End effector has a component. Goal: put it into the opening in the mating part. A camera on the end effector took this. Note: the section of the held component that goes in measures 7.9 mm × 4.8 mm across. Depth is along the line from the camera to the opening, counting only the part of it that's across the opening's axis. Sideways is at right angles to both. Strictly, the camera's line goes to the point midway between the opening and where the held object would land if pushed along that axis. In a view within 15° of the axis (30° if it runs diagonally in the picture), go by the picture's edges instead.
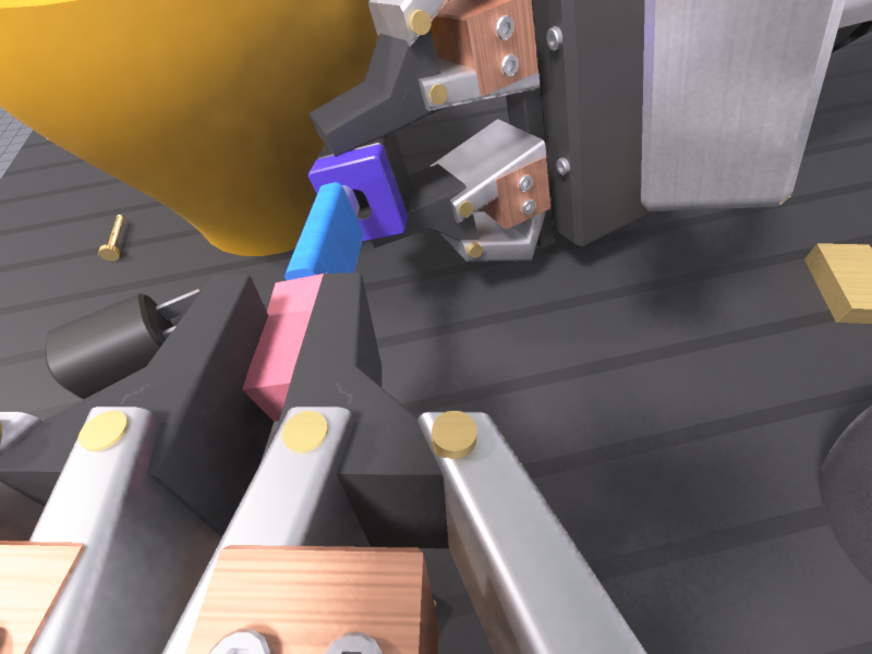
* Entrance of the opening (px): (358, 204)
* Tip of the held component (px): (346, 199)
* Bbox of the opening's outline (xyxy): [346, 190, 370, 218]
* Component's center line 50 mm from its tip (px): (295, 362)
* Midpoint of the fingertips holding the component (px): (305, 326)
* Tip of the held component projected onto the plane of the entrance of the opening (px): (350, 189)
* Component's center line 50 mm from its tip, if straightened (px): (286, 356)

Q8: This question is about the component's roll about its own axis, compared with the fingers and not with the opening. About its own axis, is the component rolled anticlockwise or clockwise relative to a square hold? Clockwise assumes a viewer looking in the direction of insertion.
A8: Anticlockwise

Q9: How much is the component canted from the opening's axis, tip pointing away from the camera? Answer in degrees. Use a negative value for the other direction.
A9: -1

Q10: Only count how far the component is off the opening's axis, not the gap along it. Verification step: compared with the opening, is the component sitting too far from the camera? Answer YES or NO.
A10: NO

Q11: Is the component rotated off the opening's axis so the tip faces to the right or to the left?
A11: Left
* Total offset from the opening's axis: 4.4 mm
